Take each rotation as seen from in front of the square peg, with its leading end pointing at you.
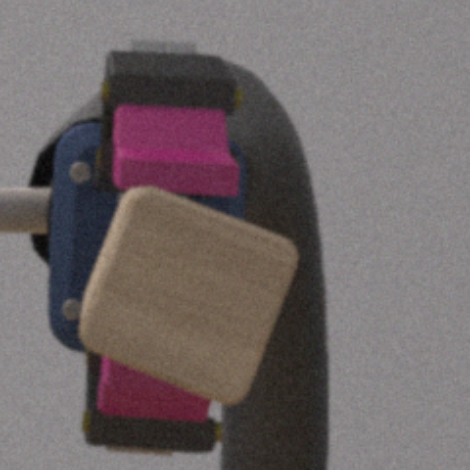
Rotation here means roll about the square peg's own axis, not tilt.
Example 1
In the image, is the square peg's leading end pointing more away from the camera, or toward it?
toward
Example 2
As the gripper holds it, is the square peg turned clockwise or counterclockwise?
clockwise
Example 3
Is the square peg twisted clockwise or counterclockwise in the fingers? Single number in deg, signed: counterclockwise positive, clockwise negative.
-18
